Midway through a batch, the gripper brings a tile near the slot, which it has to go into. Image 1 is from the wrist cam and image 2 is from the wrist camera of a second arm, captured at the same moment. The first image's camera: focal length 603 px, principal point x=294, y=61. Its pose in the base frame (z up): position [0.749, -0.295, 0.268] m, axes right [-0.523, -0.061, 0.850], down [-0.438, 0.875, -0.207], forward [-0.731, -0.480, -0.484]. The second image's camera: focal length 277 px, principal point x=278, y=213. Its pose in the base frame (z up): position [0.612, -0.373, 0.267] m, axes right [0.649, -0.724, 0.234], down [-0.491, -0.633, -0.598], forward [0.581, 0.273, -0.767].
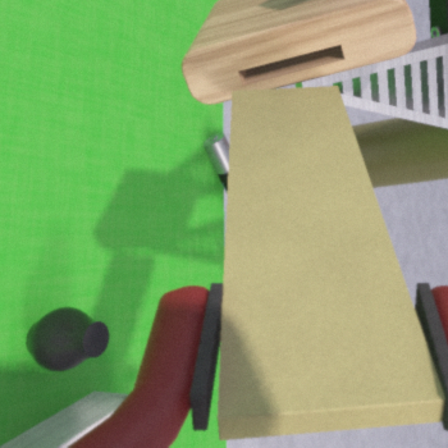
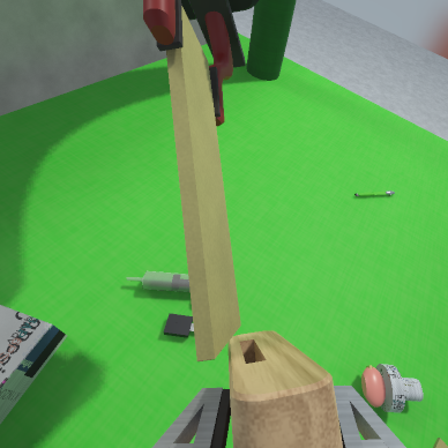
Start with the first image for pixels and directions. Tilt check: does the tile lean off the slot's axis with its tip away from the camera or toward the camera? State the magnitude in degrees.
Toward, 1°

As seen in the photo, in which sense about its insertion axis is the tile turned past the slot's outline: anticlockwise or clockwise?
clockwise

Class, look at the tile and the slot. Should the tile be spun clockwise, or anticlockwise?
anticlockwise

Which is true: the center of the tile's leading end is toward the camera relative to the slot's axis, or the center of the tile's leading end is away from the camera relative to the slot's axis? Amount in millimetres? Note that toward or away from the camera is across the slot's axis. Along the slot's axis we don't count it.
Away, 8 mm

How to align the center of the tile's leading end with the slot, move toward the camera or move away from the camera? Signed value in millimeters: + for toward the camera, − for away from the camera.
8

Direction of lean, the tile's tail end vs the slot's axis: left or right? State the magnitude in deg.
Right, 6°

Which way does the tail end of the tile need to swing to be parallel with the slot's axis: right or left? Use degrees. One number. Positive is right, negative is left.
-6
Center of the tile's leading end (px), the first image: x=285, y=94
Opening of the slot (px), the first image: x=291, y=65
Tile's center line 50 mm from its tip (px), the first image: x=301, y=207
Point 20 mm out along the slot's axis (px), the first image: x=288, y=96
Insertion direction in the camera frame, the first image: [0.03, -0.36, 0.93]
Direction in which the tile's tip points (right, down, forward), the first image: [-0.08, -0.38, 0.92]
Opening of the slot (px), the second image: x=250, y=349
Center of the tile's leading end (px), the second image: x=223, y=340
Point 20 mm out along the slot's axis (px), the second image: x=243, y=270
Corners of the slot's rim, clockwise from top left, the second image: x=239, y=341, x=253, y=339, x=266, y=360, x=245, y=363
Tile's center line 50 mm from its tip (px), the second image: x=202, y=162
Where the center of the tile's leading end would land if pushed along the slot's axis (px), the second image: x=223, y=350
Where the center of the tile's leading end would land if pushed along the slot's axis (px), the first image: x=285, y=91

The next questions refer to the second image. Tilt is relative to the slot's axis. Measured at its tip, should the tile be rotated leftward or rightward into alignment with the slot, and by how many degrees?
Leftward, 3°

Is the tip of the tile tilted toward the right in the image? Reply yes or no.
yes

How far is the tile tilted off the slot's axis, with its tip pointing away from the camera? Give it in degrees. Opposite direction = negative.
6

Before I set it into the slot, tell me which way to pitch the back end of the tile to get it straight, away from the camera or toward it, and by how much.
Away from the camera by 6°
